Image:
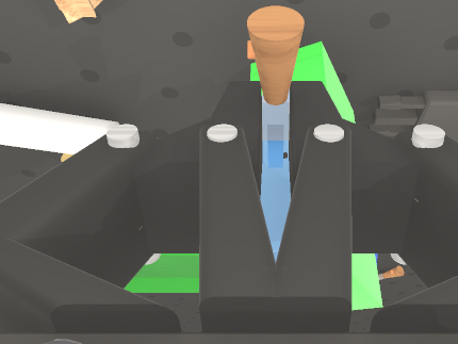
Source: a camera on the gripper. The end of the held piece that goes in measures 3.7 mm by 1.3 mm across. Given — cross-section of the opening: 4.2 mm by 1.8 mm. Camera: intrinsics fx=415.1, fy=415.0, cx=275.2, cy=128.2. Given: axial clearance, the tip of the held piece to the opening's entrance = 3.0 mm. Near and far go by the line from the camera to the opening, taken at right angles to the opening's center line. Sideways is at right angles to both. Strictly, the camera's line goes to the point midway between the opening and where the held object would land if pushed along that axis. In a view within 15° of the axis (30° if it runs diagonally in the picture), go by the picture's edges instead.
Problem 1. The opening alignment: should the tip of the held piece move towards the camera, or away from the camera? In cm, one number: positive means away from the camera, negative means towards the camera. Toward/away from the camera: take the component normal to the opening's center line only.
0.37

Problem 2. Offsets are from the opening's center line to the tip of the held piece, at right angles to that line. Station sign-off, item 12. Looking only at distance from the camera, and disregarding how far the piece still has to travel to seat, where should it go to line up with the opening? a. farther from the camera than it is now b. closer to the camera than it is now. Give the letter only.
a

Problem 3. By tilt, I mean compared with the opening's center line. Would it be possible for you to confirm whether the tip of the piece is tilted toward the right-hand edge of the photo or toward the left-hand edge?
It is tilted toward the left-hand edge.

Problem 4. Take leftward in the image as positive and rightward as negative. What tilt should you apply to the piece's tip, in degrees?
-20°
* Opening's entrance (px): (279, 156)
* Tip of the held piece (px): (275, 165)
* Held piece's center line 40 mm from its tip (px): (275, 45)
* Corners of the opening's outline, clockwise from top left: (272, 155), (287, 151), (287, 157), (272, 161)
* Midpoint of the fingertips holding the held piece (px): (275, 120)
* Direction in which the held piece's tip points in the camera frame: [0.00, 0.60, 0.80]
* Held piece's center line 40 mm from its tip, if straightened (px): (186, 62)
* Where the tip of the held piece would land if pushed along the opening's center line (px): (280, 171)
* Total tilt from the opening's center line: 23°
